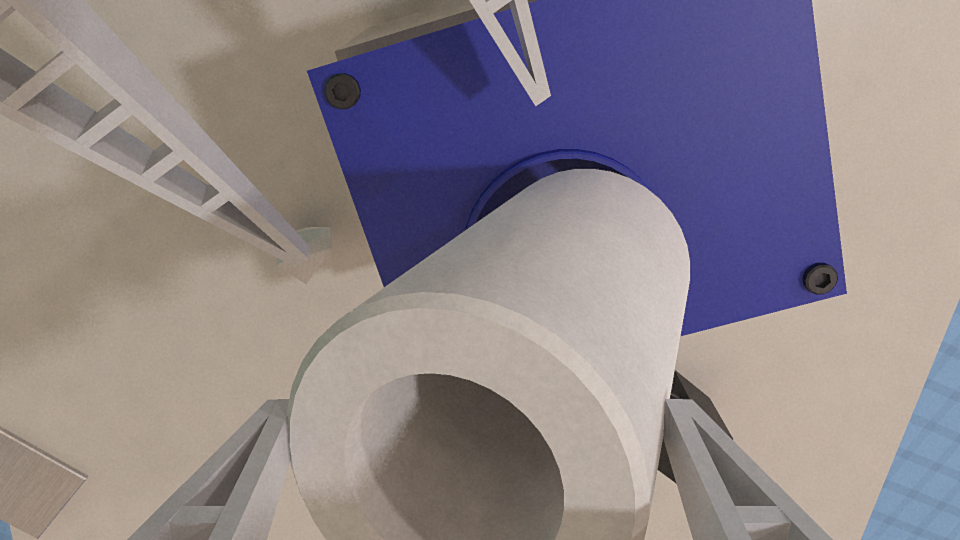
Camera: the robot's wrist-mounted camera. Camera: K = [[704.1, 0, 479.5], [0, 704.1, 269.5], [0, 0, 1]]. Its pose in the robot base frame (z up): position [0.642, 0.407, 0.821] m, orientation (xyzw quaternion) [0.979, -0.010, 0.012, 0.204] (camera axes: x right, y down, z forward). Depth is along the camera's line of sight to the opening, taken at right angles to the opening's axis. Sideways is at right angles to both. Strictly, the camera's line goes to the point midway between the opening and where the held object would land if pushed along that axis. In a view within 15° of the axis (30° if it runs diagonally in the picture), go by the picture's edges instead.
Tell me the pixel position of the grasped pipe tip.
(586, 268)

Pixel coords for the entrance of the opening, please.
(566, 254)

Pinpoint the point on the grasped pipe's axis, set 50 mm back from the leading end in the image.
(515, 377)

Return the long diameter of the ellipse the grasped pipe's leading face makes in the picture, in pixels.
201 px

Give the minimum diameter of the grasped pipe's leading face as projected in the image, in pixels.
188 px

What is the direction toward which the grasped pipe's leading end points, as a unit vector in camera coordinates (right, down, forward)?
[0.32, -0.29, 0.90]

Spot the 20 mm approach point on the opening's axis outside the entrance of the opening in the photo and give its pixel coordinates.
(579, 289)

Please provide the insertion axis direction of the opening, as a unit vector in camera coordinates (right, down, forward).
[-0.01, -0.33, 0.94]

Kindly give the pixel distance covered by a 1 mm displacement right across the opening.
4.9

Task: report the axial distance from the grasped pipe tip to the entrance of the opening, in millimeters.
7.7 mm

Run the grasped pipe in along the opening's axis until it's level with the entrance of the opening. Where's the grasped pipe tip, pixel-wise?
(580, 255)

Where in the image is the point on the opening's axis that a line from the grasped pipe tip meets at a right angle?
(571, 266)

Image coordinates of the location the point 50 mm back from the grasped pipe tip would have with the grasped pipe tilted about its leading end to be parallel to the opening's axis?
(644, 398)

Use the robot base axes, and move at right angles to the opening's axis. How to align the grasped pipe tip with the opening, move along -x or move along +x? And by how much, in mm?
-x, 2.9 mm

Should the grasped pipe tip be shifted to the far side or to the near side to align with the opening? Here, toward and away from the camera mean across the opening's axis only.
near side

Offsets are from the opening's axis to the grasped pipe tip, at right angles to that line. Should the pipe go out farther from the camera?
No

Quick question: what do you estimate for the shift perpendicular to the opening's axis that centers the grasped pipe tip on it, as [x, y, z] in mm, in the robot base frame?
[-2.9, 0.4, -0.1]

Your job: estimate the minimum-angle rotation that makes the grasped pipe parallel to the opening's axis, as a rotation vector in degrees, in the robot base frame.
[2, 19, -1]

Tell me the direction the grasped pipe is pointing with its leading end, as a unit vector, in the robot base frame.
[0.34, -0.10, -0.93]

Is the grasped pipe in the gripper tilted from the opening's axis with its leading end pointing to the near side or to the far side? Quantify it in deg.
far side, 10°

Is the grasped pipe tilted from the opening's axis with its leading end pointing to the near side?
no
